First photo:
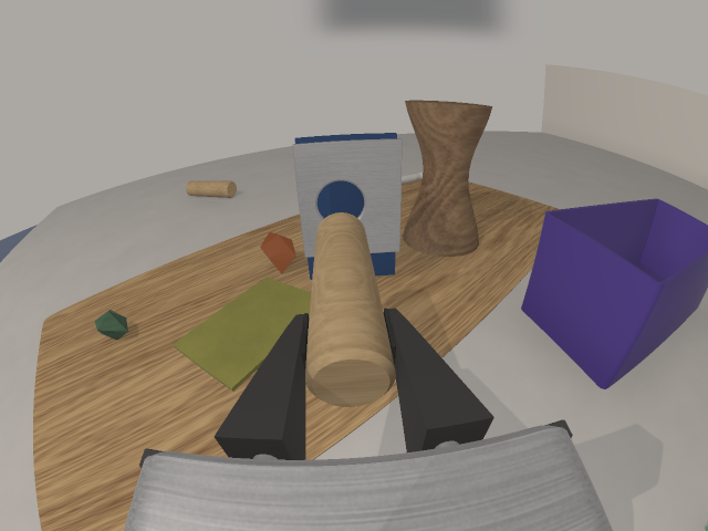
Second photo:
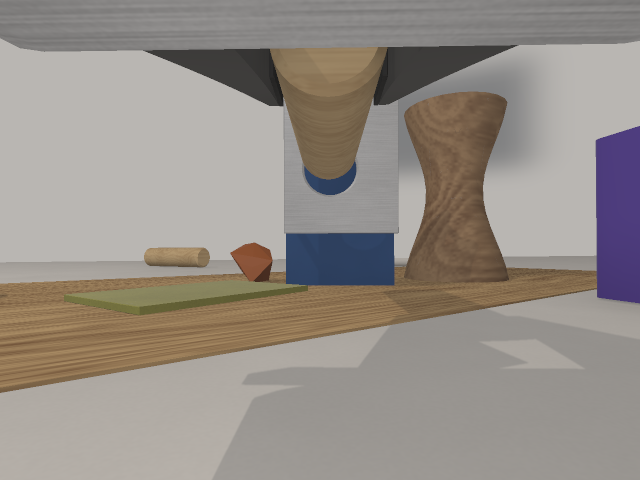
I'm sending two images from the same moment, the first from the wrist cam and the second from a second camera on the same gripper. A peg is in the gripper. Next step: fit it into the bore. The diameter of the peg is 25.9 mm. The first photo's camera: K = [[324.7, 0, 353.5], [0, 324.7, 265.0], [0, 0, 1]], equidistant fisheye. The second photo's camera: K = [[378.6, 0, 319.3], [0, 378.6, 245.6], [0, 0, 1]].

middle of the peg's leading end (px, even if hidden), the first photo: (340, 233)
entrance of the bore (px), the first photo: (340, 204)
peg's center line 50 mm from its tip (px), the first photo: (344, 286)
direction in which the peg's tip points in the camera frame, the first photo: [-0.06, -0.51, 0.86]
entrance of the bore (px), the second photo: (330, 168)
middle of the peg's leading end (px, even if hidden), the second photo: (328, 152)
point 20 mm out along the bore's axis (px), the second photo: (330, 160)
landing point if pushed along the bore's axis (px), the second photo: (328, 171)
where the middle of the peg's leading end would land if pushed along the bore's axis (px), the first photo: (339, 206)
